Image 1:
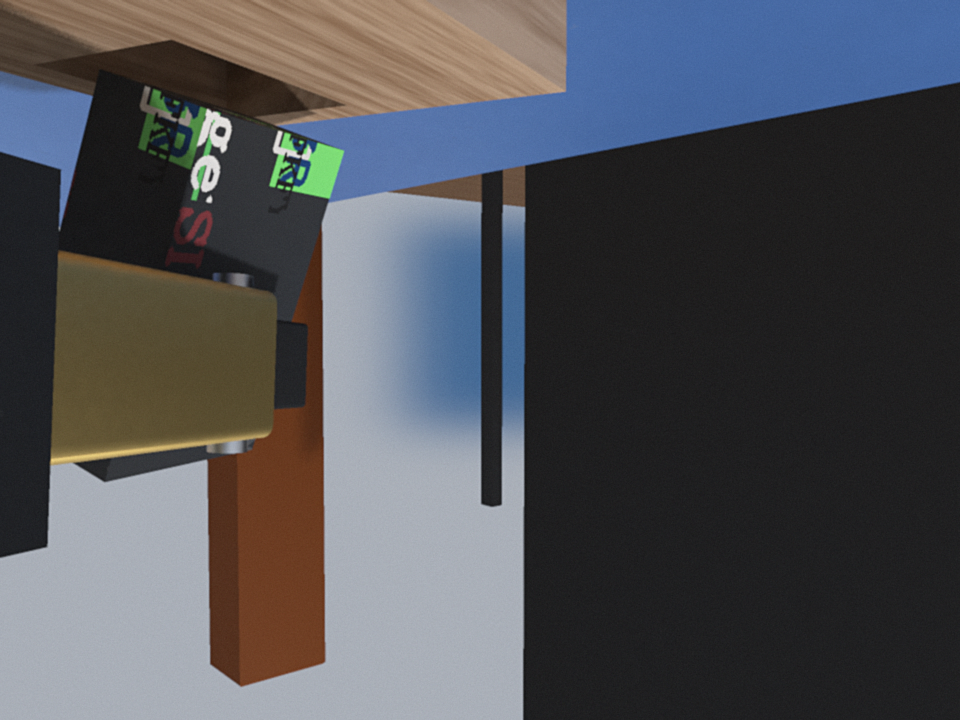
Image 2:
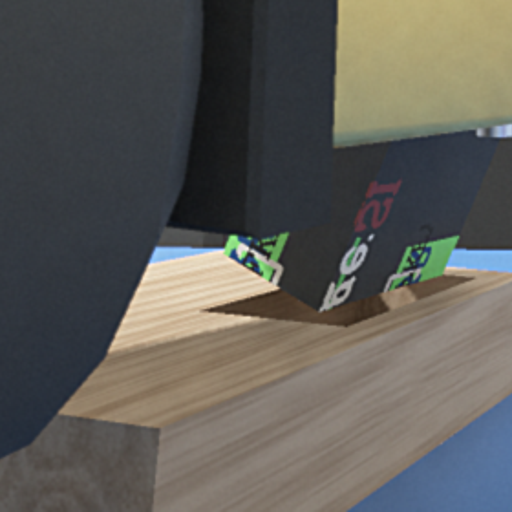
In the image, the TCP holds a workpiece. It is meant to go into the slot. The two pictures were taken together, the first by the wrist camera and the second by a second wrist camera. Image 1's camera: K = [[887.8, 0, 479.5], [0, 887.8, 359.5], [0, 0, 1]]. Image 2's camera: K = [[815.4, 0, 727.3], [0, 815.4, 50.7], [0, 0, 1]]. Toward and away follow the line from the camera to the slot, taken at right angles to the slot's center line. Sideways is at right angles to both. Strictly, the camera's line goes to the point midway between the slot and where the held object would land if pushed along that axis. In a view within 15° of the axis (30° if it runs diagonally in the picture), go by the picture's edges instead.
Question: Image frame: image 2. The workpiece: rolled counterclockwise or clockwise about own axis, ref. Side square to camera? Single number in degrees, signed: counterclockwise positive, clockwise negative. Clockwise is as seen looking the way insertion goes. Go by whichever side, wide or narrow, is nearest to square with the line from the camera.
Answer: -33
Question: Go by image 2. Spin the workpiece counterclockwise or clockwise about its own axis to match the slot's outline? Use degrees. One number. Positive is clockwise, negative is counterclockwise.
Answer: -2
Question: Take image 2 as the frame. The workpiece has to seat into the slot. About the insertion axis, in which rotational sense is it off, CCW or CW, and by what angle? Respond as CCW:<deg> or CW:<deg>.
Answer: CW:2
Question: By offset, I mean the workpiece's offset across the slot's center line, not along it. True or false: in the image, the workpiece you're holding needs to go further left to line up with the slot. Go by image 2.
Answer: False
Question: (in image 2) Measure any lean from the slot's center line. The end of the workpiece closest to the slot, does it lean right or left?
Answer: It leans left.
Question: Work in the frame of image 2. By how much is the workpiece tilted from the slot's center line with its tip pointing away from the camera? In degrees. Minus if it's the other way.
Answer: 13
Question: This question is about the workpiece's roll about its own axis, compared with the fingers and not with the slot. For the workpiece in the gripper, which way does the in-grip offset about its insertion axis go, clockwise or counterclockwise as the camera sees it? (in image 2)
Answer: counterclockwise
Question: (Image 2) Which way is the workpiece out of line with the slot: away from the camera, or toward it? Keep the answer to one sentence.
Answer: It is out of line away from the camera.
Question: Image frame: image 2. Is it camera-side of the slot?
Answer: No.
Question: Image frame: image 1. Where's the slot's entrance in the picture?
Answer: (203, 86)
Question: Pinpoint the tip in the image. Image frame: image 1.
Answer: (232, 113)
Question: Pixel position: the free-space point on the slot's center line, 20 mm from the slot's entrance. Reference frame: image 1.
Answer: (205, 220)
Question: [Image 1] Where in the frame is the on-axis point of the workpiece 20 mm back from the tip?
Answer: (197, 239)
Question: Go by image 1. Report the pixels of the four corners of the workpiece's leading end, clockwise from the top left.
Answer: (99, 68), (251, 116), (344, 150), (207, 109)
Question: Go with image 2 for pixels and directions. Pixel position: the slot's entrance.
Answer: (354, 292)
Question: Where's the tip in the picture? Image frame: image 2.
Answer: (342, 265)
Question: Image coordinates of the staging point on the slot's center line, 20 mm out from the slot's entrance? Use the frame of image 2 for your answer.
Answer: (363, 174)
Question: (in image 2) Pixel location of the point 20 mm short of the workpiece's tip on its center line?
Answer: (387, 160)
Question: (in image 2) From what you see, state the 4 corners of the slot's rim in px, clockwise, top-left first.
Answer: (197, 311), (359, 266), (478, 277), (347, 327)
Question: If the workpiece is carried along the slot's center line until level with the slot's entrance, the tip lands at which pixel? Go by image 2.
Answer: (341, 288)
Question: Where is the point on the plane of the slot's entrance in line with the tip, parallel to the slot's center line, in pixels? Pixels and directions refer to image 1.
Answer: (232, 86)
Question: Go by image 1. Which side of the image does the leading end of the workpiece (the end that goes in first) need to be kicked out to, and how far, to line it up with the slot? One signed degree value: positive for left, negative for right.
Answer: 16°
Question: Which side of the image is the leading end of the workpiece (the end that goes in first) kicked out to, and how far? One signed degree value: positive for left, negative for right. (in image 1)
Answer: -16°
